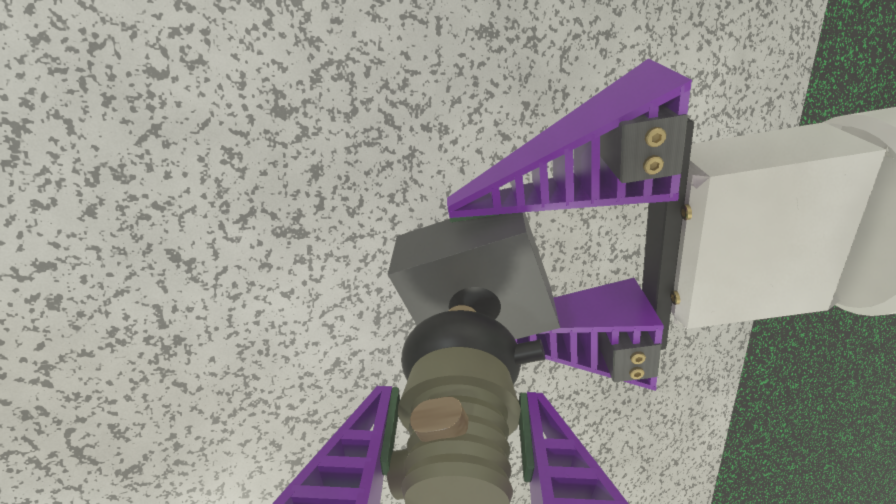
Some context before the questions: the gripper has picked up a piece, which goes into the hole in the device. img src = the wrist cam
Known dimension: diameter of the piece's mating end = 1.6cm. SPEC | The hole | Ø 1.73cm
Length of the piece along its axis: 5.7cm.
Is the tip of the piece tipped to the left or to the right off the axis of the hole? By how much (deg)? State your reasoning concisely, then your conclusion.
Tip at (462, 316)
50 mm back along its center line: (457, 469)
If it were straight, that would be at (459, 464)
The difference has a component of 1.8 px to the left
At about 4.35 px/mm, that's 1.8 / 4.35 = 0.4 mm
Its back end leans asin(0.4 / 50) = 0° that way
Final answer: 0 deg

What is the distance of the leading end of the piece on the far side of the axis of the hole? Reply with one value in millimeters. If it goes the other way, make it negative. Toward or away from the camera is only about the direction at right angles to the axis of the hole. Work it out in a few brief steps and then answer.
Tip at (462, 316), hole at (474, 307)
Gap along the axis ≈ 6.5 mm
Pushed straight in, it lands at (462, 303)
Its miss has a component of 4.0 px nearer to the camera
Scale that way ≈ 2.32 px/mm
Offset = 4.0 / 2.32 = 1.7 mm
Final answer: -1.7

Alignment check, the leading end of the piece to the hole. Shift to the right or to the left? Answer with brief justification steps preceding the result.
Tip at (462, 316), hole at (474, 307)
Gap along the axis ≈ 6.5 mm
Pushed straight in, it lands at (462, 303)
Its miss has a component of 12.4 px to the left
Scale that way ≈ 3.03 px/mm
Offset = 12.4 / 3.03 = 4.1 mm
Final answer: Right

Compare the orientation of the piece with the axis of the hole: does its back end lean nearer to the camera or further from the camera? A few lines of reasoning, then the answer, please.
If it were straight, the piece would be seen about 42° from end-on
It's seen about 45° from end-on
Its back end leans 45 - 42 = 3° further from the camera, so its tip points nearer to the camera
Final answer: Further

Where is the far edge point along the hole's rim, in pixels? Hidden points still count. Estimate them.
(474, 326)

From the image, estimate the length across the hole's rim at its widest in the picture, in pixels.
52

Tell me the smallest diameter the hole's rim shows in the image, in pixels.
40

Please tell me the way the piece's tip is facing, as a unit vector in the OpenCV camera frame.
[0.05, -0.60, 0.80]

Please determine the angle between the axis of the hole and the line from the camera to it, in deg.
41

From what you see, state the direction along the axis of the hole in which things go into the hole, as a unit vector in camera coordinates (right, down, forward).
[0.04, -0.56, 0.83]
